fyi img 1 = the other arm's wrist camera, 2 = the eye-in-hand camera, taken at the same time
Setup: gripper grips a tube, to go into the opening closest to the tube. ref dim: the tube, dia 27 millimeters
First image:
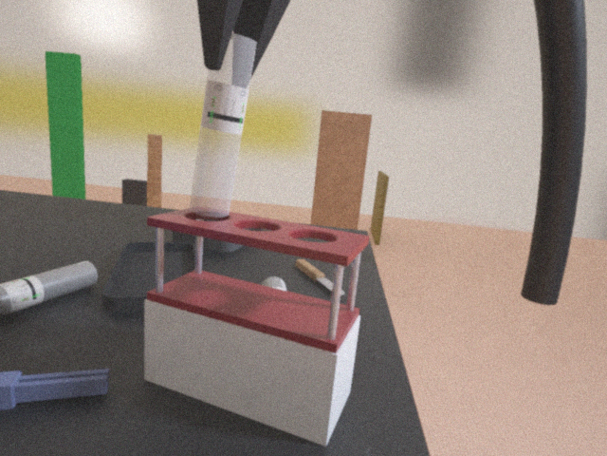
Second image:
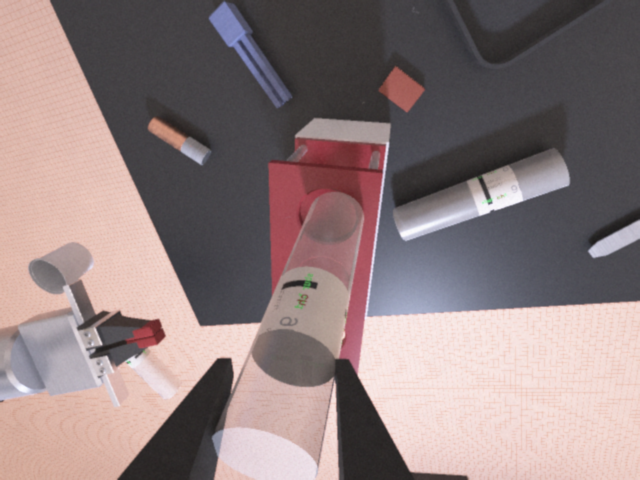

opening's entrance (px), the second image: (326, 217)
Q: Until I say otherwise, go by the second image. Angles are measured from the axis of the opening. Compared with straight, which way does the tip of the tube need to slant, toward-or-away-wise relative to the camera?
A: Away from the camera
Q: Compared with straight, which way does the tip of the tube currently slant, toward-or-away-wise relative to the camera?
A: Toward the camera
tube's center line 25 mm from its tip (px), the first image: (214, 177)
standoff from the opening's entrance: 2 mm
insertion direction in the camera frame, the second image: [0.20, -0.46, 0.87]
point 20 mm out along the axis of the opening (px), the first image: (208, 187)
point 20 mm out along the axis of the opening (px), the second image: (319, 235)
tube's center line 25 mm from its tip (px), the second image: (327, 244)
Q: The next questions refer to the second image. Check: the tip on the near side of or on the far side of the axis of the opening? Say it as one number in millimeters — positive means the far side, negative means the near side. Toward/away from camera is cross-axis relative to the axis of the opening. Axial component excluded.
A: -4
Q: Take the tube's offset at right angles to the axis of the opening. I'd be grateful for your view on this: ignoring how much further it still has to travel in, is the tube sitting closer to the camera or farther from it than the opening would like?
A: closer
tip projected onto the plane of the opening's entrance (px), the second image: (337, 214)
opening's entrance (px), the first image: (207, 216)
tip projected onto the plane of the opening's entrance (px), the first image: (209, 214)
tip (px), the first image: (209, 212)
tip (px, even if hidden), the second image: (336, 215)
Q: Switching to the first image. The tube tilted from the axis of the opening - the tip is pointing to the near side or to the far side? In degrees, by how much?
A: 4° to the far side
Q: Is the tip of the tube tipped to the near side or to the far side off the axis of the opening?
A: far side
